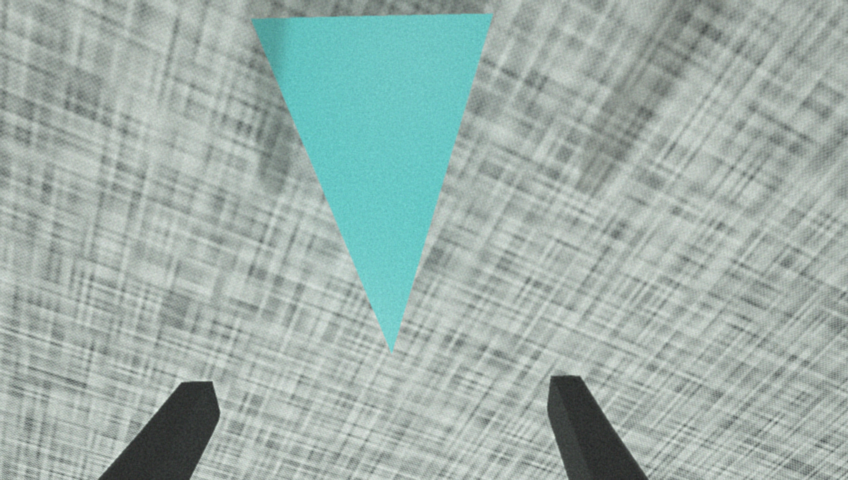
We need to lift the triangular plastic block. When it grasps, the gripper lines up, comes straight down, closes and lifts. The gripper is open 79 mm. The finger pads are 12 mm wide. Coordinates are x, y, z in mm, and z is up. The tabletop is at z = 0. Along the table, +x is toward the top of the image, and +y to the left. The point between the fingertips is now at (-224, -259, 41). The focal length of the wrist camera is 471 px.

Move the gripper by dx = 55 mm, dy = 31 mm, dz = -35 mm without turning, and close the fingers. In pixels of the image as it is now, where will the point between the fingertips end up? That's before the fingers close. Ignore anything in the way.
(261, 132)

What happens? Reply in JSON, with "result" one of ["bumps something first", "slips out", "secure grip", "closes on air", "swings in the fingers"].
{"result": "bumps something first"}

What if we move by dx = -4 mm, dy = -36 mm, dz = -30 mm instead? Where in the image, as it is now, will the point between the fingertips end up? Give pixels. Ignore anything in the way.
(511, 331)

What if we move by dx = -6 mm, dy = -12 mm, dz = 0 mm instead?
(431, 413)

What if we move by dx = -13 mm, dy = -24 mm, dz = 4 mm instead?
(483, 446)
